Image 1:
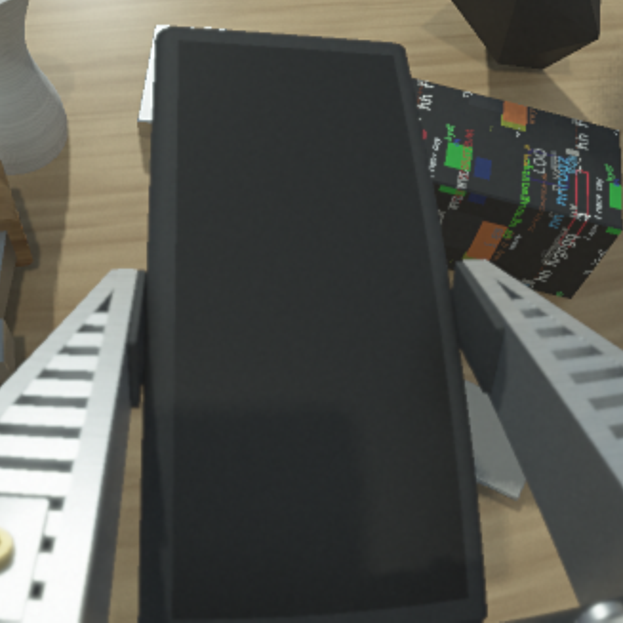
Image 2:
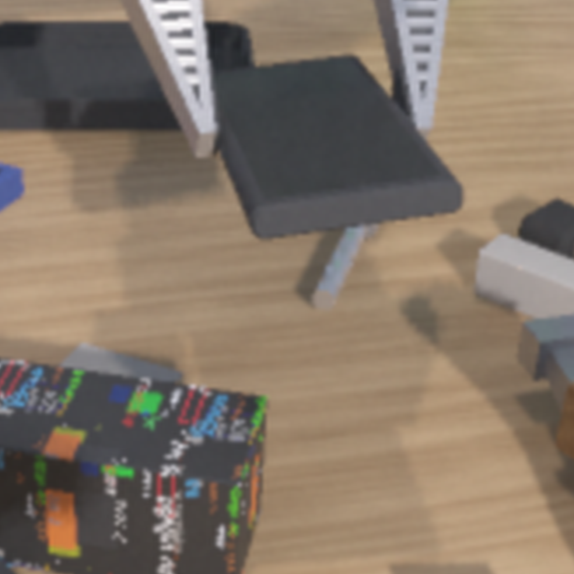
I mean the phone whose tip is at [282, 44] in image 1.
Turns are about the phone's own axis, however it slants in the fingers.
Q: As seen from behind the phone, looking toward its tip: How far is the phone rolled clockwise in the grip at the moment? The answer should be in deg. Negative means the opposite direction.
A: +7
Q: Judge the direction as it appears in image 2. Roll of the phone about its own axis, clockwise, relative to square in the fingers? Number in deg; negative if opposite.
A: -7
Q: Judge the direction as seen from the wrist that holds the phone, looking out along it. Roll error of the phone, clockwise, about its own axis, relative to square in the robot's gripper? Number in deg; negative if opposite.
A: +7
